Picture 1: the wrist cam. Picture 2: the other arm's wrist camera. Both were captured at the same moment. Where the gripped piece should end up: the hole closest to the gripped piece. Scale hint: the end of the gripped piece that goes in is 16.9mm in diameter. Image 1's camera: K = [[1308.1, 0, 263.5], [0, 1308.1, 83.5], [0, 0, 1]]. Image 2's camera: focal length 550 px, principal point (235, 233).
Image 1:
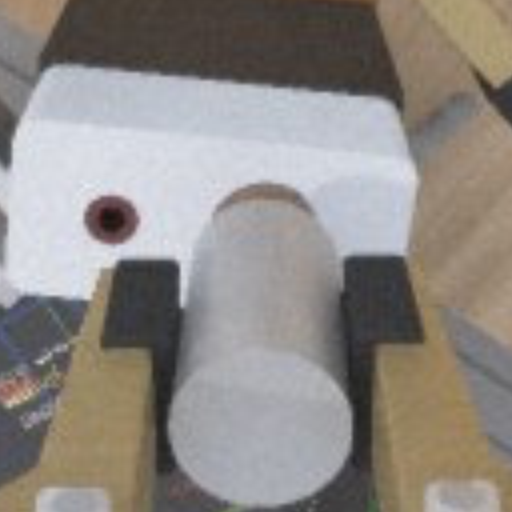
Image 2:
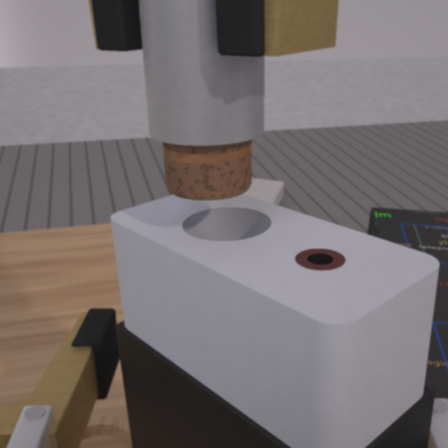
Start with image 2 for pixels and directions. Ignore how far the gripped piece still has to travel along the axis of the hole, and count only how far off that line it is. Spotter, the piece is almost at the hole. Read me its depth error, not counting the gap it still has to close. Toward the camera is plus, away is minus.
+3.7 mm
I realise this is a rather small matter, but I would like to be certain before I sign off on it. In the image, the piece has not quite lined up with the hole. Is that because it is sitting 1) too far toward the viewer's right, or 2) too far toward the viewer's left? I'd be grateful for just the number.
2
